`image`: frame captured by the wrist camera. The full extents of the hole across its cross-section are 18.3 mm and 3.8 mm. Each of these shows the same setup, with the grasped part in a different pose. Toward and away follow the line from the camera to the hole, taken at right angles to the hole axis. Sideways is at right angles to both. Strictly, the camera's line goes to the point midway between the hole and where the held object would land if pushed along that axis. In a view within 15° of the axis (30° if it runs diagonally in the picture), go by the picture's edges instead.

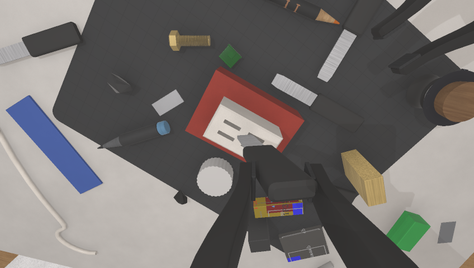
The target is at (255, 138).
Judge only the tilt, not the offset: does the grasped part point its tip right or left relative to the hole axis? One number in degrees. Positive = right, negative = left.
-12
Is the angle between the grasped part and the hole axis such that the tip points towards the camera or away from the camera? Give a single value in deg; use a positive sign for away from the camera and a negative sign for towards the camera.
+10
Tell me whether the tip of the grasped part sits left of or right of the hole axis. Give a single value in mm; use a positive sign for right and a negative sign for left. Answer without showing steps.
-11.8
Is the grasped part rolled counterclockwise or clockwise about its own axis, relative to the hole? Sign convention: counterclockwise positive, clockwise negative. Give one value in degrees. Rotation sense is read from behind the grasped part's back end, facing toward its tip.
+30
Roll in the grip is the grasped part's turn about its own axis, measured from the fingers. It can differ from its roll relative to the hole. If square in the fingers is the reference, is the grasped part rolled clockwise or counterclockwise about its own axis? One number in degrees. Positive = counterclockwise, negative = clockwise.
+1
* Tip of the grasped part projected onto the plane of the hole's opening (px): (244, 134)
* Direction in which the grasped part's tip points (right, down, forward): [-0.15, -0.20, 0.97]

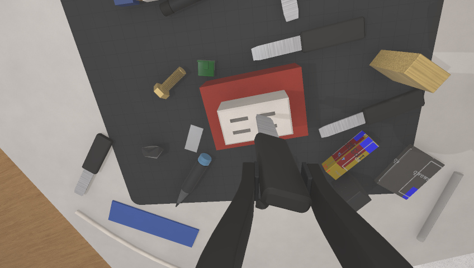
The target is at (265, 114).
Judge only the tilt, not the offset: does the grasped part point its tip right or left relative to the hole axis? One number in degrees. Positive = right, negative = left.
-3
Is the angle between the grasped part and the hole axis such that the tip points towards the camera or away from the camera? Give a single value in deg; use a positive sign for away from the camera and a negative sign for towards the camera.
0
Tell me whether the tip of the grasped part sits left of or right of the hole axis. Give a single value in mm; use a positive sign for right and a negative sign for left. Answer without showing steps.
-2.4
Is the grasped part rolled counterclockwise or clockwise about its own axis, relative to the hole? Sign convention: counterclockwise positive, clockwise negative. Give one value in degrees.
-28
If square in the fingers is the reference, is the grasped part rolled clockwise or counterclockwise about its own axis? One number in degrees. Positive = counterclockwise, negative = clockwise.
-17
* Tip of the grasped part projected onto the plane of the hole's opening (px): (263, 114)
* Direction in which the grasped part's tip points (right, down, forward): [0.02, -0.38, 0.92]

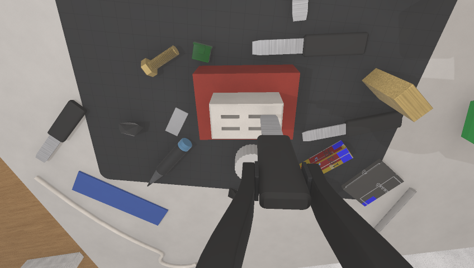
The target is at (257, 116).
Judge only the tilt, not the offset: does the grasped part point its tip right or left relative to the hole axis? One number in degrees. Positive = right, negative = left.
+1
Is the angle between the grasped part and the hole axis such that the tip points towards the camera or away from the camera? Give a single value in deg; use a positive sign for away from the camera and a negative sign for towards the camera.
+5
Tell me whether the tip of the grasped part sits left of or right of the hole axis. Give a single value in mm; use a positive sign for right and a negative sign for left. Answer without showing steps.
+10.1
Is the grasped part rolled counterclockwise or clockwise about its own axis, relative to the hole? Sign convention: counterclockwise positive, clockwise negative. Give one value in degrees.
0
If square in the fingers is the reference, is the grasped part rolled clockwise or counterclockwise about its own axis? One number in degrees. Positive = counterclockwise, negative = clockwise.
0
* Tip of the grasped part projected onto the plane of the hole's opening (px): (268, 114)
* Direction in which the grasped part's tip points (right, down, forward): [0.06, -0.39, 0.92]

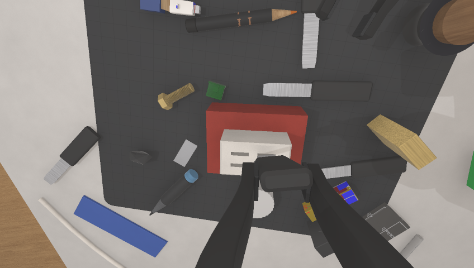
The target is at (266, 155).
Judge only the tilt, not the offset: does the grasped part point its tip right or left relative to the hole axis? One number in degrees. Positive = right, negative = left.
-4
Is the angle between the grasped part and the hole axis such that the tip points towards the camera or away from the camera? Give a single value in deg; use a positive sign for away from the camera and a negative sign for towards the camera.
+21
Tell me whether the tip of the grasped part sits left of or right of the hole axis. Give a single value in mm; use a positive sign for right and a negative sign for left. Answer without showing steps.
-1.7
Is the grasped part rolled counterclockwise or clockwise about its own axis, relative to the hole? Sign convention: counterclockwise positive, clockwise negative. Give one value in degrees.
+8
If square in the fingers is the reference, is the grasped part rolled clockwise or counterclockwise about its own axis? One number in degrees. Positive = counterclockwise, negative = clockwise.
+6
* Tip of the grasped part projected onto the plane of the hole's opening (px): (264, 154)
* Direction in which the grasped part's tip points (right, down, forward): [0.04, 0.01, 1.00]

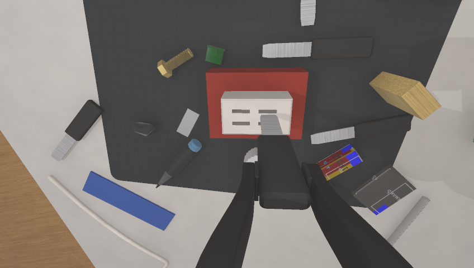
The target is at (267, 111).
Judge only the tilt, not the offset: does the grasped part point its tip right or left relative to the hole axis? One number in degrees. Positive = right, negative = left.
0
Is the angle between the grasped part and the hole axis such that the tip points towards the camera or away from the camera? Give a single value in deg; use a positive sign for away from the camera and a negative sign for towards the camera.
0
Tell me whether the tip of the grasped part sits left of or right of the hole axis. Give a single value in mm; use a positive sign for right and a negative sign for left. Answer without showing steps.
0.0
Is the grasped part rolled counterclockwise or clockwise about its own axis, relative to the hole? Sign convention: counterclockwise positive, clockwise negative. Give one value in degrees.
0
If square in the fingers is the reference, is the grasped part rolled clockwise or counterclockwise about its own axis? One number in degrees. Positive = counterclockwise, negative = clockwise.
0
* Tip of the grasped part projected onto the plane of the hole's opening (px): (267, 111)
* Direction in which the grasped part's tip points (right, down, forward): [0.06, -0.39, 0.92]

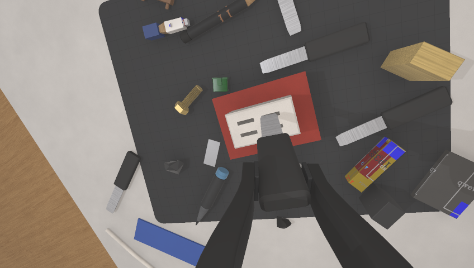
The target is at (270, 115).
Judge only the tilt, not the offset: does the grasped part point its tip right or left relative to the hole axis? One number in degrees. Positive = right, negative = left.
-8
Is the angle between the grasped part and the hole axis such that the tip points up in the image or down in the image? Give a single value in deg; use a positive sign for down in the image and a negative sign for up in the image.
-10
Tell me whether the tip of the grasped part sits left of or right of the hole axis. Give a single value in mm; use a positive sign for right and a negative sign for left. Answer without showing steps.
-1.4
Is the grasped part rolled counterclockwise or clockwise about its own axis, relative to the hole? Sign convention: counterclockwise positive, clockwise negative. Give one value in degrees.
-5
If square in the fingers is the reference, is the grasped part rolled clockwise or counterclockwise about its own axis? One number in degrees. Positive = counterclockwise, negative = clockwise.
+12
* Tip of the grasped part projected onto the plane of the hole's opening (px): (269, 113)
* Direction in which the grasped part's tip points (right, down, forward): [0.06, -0.39, 0.92]

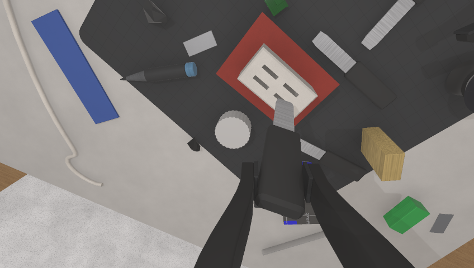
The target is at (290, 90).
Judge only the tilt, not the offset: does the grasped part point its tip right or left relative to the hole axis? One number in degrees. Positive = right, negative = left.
+5
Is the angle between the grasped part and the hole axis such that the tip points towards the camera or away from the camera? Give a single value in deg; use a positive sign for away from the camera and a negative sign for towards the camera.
-3
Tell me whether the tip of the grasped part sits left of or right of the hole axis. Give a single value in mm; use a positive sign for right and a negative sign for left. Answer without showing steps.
-7.7
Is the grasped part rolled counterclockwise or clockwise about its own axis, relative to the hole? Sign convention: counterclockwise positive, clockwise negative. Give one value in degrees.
+22
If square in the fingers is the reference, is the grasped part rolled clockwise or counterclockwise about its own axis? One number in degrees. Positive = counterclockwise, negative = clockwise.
-17
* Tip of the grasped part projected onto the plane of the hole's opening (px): (283, 95)
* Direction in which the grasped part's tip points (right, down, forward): [0.20, -0.52, 0.83]

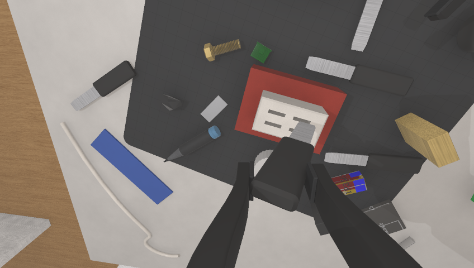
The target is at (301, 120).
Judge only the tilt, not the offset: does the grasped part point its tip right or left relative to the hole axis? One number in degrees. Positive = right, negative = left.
+12
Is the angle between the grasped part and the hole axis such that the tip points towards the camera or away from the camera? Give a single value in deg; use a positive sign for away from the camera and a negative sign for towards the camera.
+9
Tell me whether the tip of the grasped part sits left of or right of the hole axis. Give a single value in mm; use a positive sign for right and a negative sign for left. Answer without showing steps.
+4.0
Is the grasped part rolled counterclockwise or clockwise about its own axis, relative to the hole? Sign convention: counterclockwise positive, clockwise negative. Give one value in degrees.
+5
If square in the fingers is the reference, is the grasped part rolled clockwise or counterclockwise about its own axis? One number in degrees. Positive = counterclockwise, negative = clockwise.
-11
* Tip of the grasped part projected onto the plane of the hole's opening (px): (304, 115)
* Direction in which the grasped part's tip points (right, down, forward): [0.40, -0.31, 0.86]
